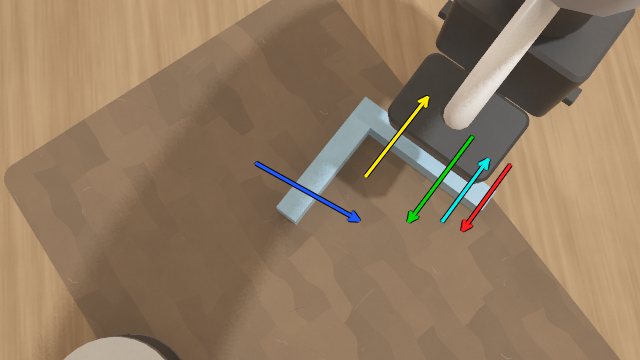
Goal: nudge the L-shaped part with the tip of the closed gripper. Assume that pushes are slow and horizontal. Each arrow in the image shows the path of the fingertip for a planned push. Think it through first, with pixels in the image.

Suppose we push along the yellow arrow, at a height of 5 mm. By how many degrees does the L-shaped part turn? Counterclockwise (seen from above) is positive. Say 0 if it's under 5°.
Center of mass: (379, 161)
Path: (365, 176) to (427, 97)
Looking along the push, its line passes 1 mm left of the center of mass.
That leaves almost no lever to turn it.
Answer: 0
